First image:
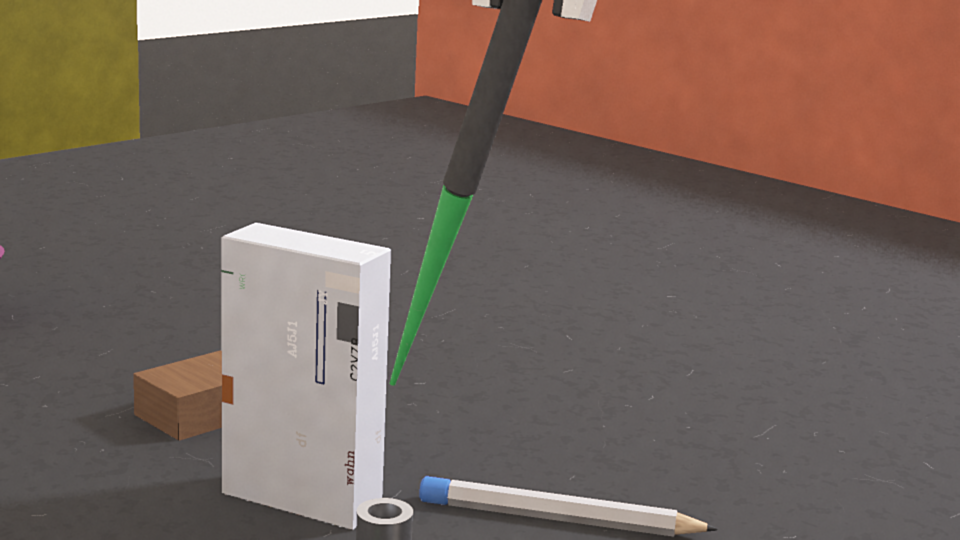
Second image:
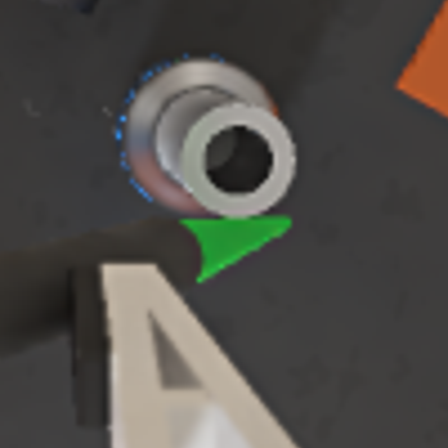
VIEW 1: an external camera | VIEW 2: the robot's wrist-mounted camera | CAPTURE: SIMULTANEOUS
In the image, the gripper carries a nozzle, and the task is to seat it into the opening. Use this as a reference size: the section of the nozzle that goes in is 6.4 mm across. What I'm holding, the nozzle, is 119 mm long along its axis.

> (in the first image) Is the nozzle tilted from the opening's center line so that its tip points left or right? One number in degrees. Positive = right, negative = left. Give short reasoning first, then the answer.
Tip at (392, 383)
50 mm back along its center line: (459, 186)
If it were straight, that would be at (400, 162)
The difference has a component of 59.4 px right
At about 4.84 px/mm, that's 59.4 / 4.84 = 12.3 mm
Its tail end leans asin(12.3 / 50) = 14° that way, so its tip points left
Answer: -14

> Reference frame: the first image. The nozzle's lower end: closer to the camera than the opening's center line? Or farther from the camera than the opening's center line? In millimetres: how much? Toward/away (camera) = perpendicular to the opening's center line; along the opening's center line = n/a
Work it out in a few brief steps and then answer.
Tip at (392, 383), opening at (384, 510)
Gap along the axis ≈ 28.2 mm
Pushed straight in, it lands at (388, 500)
Its miss has a component of 10.8 px farther from the camera
Scale that way ≈ 2.06 px/mm
Offset = 10.8 / 2.06 = 5.2 mm
Answer: farther, 5.2 mm

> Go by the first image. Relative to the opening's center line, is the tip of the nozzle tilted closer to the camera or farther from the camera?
farther

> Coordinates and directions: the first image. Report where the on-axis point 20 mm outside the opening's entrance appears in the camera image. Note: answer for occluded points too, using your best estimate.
(387, 428)

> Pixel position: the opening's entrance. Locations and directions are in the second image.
(238, 160)

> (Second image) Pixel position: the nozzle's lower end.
(284, 223)

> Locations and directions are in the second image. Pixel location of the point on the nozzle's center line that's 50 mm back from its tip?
(161, 259)

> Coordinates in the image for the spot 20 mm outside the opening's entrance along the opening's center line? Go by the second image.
(254, 171)

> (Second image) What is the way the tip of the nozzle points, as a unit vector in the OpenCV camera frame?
[0.30, -0.09, 0.95]

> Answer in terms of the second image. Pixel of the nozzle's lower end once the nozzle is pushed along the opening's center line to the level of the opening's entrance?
(258, 203)
